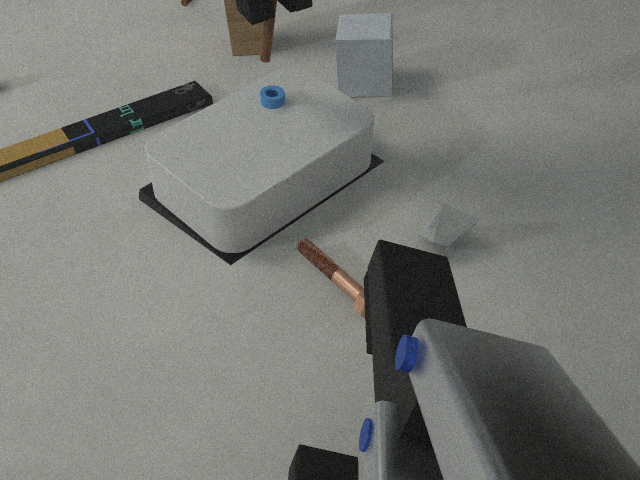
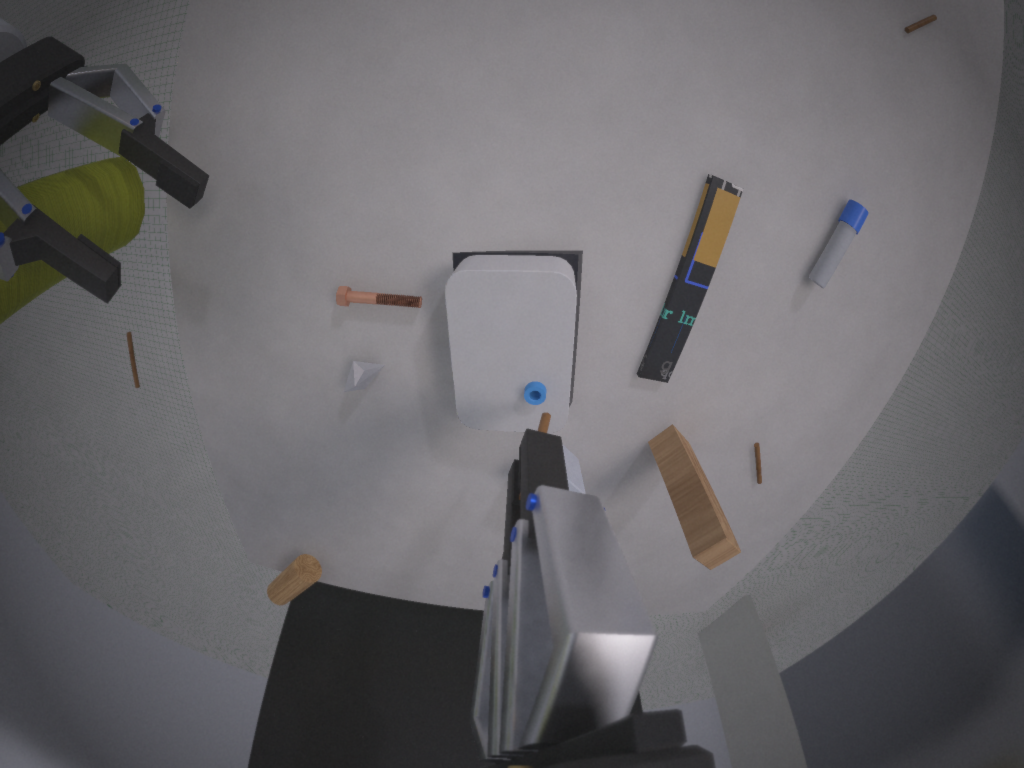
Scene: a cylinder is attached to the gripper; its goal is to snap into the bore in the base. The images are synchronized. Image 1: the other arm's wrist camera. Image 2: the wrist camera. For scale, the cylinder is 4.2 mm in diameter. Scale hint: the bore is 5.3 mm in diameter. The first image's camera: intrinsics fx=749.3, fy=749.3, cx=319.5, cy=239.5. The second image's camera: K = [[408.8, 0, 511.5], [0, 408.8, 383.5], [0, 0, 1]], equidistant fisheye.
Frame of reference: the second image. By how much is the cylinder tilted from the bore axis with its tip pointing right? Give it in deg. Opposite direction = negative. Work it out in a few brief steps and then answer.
Tip at (546, 416)
10 mm back along its center line: (542, 431)
If it were straight, that would be at (545, 430)
The difference has a component of 3.1 px left
At about 2.39 px/mm, that's 3.1 / 2.39 = 1.3 mm
Its rear end leans asin(1.3 / 10) = 7° that way, so its tip points right
Answer: 7

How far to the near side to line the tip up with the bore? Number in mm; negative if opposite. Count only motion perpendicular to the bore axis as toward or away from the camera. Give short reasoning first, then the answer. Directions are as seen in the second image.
The second image: tip at (546, 416), bore at (535, 396)
The first image: tip at (265, 59), bore at (272, 92)
Let g be the gap along the axis, d the offset away from the second image's camera, and s the offset to the right in the second image
s ≈ 5.6 mm
In the second image it looks 8.2 mm out along the axis: 0.57 g + 0.82 d - 0.02 s = 8.2
In the first image it looks 13.2 mm out along the axis: 0.82 g + 0.37 d + 0.45 s = 13.2
Solving: g = 12.3 mm, d = 1.6 mm
Answer: 1.6
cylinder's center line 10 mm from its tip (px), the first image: (267, 38)
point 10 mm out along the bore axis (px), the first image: (271, 71)
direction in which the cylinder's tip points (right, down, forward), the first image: [-0.14, 0.64, 0.76]
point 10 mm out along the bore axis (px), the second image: (533, 409)
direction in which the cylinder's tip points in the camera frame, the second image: [0.23, -0.58, 0.78]
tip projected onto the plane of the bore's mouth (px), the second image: (547, 399)
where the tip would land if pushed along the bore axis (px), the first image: (266, 85)
